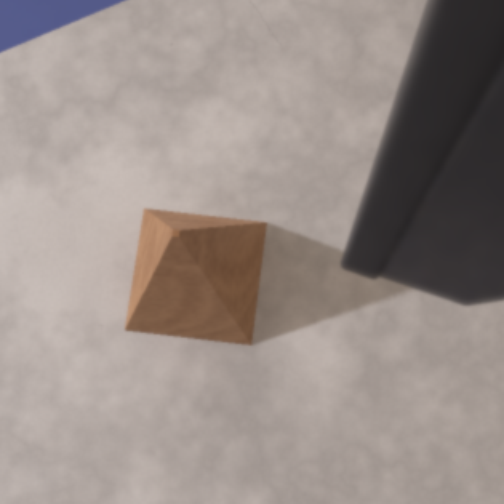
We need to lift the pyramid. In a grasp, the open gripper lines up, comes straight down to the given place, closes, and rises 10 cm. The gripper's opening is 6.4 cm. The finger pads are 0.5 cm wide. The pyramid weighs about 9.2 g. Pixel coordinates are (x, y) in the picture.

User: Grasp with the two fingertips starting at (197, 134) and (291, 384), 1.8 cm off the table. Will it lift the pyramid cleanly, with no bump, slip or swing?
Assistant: No
